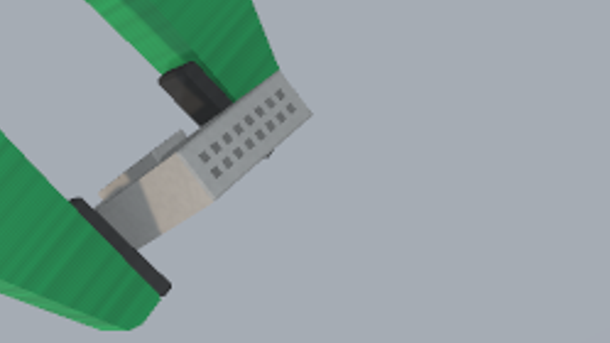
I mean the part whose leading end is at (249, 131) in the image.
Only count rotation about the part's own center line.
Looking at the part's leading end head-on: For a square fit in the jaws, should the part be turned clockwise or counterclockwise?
Counterclockwise

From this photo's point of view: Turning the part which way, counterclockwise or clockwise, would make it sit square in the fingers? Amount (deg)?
12 degrees counterclockwise

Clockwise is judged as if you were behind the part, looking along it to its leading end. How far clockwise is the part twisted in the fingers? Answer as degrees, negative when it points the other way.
-12
